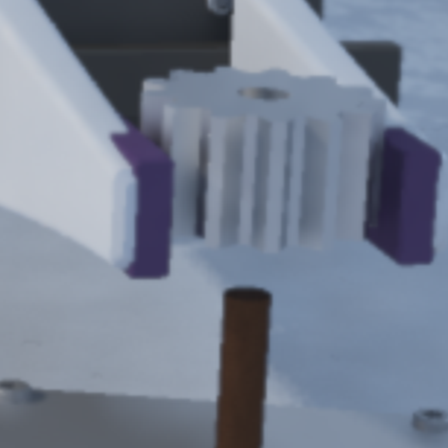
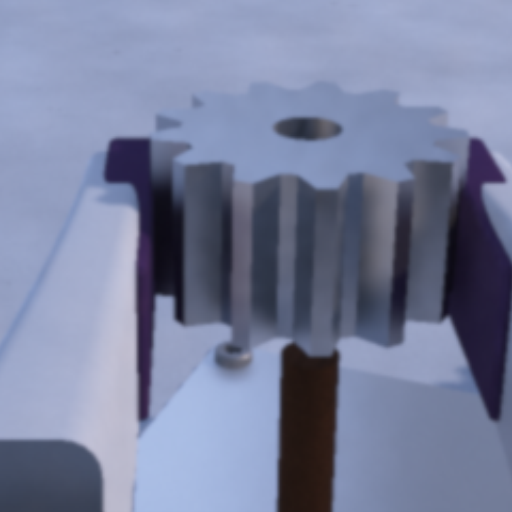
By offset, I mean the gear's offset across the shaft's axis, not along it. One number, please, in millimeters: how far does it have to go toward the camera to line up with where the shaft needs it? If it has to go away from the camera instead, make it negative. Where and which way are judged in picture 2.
-2 mm

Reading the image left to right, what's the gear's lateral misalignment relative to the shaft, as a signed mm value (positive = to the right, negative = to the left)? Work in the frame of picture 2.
-1 mm

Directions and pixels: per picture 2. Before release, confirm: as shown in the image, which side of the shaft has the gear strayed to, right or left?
Left
